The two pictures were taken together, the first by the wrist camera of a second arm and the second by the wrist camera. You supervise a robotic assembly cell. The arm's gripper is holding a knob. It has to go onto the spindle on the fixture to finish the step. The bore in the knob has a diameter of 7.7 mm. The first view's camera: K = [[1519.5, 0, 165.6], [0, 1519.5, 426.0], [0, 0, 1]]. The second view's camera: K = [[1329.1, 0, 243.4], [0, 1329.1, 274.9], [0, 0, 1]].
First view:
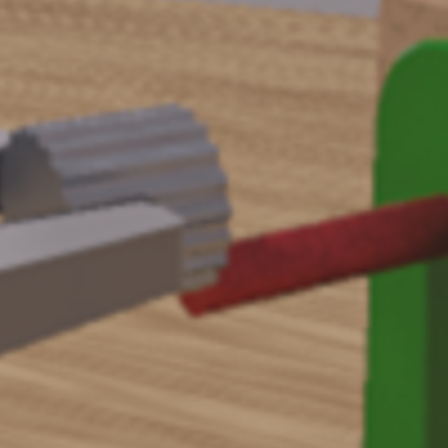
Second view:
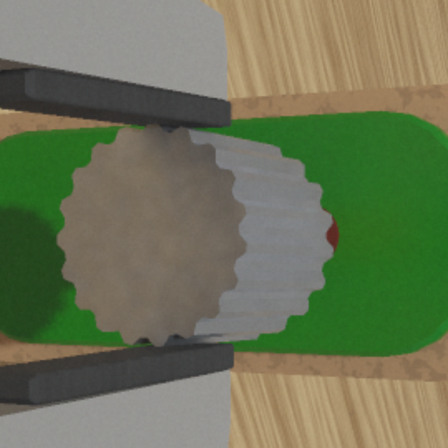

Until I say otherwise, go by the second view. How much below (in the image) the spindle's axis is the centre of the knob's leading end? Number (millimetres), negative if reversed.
0.5
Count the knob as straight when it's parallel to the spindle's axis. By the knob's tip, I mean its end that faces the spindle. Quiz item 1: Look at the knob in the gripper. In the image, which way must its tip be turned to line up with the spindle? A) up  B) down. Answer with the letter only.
A
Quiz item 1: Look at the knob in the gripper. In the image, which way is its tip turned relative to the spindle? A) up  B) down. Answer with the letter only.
B
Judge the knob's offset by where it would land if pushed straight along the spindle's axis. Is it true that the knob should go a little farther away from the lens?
Yes
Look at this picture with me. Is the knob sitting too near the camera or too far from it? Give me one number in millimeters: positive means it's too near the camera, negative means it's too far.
+9.9 mm
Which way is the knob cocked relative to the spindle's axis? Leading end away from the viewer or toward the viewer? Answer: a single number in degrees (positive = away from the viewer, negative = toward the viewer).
1
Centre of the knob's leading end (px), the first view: (186, 197)
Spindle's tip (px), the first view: (189, 284)
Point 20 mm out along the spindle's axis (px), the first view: (20, 324)
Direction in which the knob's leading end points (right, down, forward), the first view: [0.88, -0.22, 0.42]
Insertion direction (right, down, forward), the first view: [0.86, -0.24, 0.44]
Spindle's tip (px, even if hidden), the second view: (159, 237)
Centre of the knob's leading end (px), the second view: (243, 240)
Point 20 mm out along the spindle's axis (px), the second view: (35, 238)
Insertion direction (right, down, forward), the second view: [0.48, -0.03, 0.88]
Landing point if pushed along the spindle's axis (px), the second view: (245, 240)
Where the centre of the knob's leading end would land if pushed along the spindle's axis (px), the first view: (190, 196)
